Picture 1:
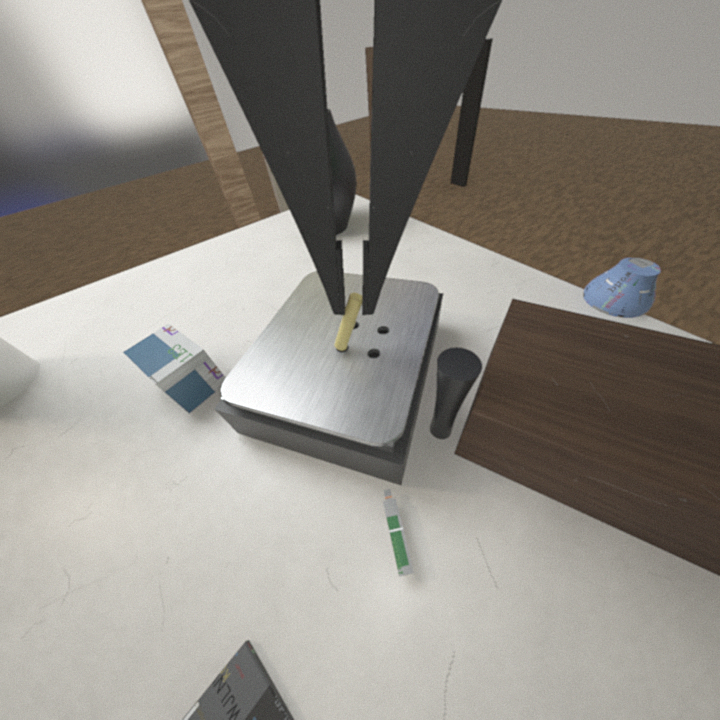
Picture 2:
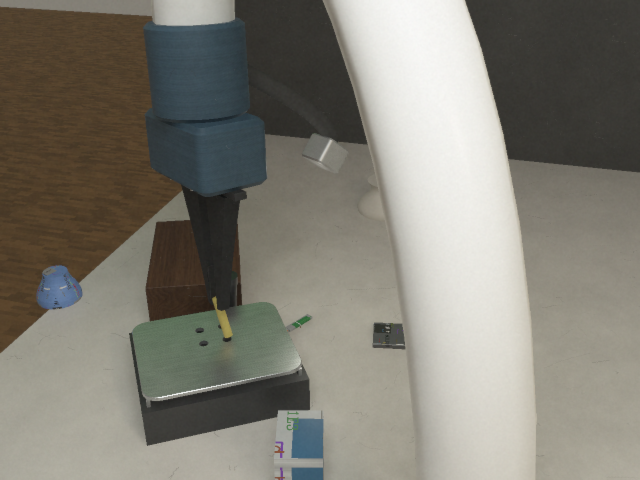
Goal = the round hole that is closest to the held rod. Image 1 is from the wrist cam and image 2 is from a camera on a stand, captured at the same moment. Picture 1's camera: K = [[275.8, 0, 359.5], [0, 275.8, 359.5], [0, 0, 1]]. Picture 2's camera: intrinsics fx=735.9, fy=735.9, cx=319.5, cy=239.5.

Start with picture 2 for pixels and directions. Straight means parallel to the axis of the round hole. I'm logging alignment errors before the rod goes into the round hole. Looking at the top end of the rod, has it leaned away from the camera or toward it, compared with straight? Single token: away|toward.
away

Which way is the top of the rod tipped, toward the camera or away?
away

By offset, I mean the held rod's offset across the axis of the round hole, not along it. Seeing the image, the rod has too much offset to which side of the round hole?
The right

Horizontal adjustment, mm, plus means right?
-1.6 mm

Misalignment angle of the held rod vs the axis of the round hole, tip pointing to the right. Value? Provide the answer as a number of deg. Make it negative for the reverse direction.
13
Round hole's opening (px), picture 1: (342, 347)
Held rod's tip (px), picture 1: (340, 346)
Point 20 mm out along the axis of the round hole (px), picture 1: (337, 322)
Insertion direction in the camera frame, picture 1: [0.09, 0.64, 0.76]
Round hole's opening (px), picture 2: (227, 339)
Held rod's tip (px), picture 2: (228, 336)
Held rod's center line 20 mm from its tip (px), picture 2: (221, 314)
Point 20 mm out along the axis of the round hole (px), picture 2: (225, 319)
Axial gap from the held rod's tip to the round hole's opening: 2.7 mm
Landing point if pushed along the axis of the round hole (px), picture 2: (228, 338)
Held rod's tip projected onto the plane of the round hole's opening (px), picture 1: (341, 349)
